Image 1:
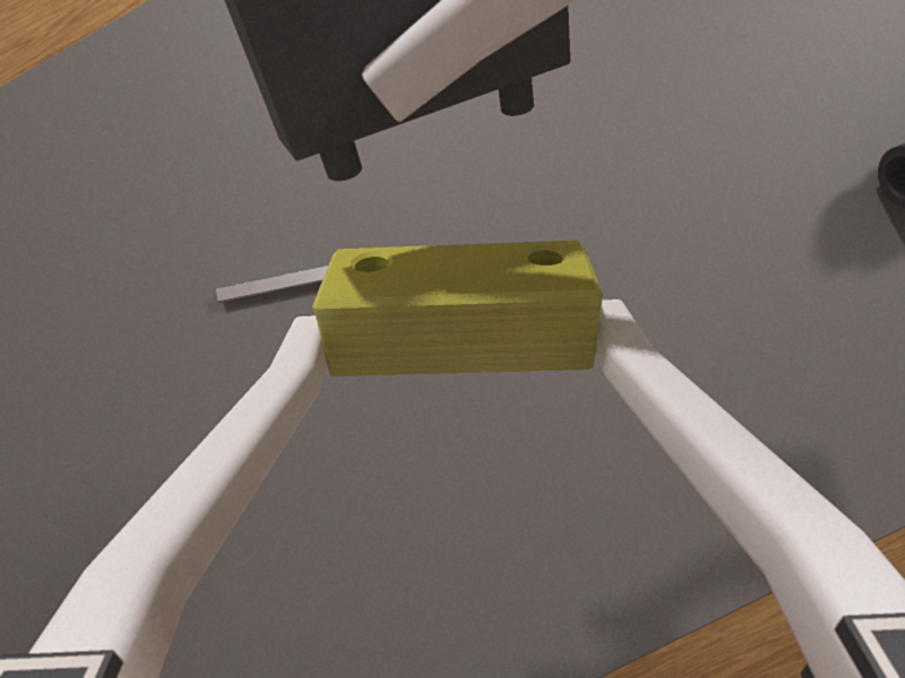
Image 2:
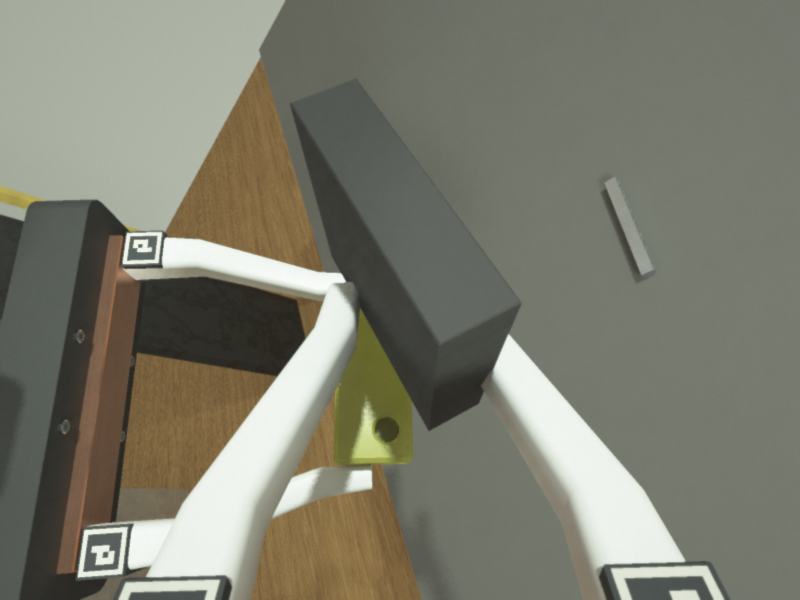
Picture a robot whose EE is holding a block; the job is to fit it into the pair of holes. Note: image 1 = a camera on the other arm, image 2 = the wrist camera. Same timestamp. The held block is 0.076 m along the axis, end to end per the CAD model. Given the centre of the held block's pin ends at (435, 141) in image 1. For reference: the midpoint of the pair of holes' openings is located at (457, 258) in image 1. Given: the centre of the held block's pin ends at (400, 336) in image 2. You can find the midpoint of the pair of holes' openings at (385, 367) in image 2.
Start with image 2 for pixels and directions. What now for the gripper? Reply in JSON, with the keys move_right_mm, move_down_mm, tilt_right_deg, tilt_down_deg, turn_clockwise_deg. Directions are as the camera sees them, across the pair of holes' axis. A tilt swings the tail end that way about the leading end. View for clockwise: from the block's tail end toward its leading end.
{"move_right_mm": -4.2, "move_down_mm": 4.4, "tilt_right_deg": 4, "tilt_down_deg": 8, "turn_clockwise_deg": 27}

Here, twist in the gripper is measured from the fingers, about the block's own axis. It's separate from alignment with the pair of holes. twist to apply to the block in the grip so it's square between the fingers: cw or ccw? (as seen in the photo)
cw

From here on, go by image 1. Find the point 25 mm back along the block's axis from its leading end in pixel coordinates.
(411, 28)

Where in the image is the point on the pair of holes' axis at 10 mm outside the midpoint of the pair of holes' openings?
(456, 224)

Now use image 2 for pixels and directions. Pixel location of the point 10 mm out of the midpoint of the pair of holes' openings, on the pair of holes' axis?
(386, 362)

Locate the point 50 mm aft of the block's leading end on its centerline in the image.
(395, 257)

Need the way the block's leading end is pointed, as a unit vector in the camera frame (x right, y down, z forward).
[0.03, 0.46, 0.89]

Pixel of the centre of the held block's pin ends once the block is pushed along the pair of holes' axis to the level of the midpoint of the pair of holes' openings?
(396, 357)

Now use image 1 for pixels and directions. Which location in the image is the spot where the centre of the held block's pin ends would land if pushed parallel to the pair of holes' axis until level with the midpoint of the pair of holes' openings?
(442, 251)
